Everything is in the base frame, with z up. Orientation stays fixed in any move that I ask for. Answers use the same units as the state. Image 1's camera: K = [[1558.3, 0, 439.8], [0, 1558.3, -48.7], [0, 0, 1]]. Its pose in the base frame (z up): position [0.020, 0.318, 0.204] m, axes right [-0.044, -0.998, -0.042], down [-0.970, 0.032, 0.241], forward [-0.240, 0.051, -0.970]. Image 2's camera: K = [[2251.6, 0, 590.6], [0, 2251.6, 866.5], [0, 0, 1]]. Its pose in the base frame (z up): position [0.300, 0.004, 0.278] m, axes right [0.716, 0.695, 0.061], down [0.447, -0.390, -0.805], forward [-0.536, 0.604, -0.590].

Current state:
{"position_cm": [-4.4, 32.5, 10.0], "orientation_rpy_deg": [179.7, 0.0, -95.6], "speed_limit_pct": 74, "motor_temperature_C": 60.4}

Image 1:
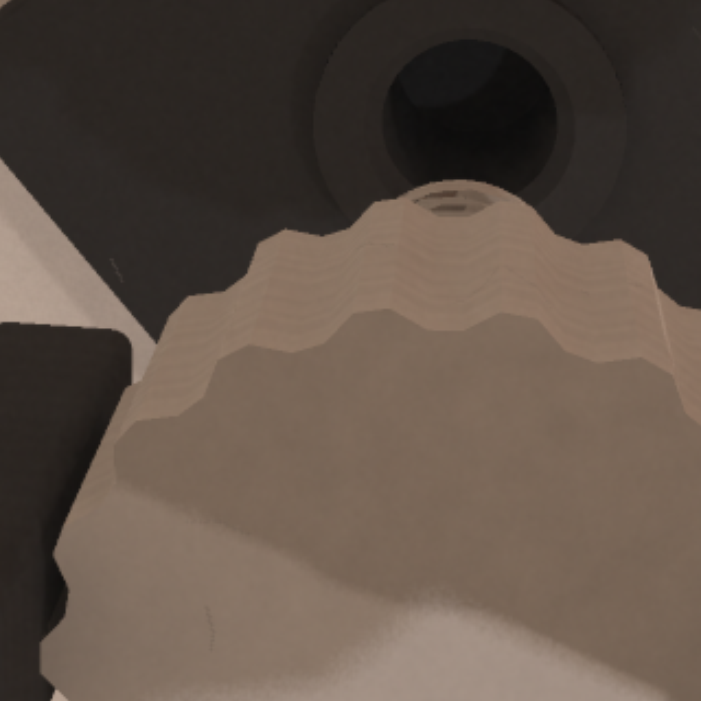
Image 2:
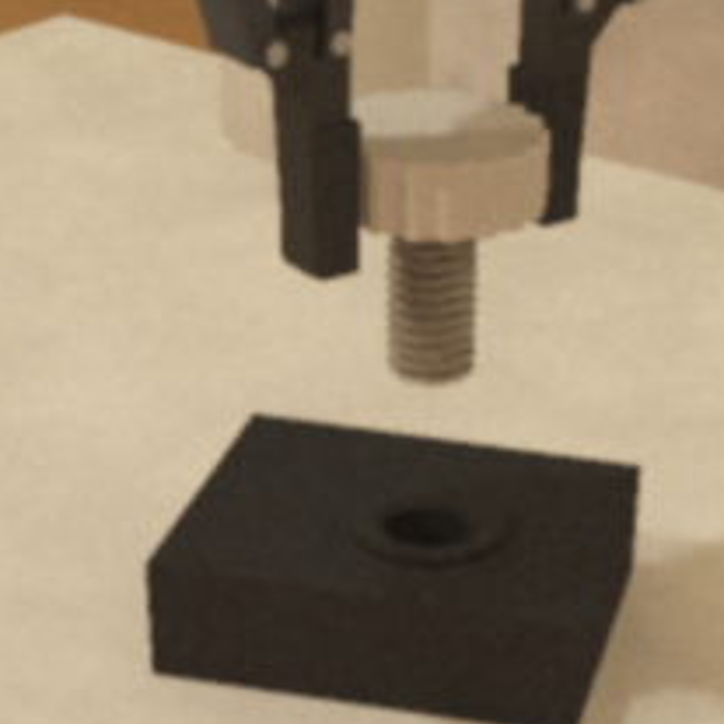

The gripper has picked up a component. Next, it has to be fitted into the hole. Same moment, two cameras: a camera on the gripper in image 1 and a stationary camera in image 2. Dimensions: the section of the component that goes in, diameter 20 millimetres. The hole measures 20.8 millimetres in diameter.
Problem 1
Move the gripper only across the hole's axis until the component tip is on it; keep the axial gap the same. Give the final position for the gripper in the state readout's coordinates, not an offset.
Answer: [-4.4, 32.5, 10.0]

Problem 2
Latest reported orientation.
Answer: [179.7, 0.0, -95.6]
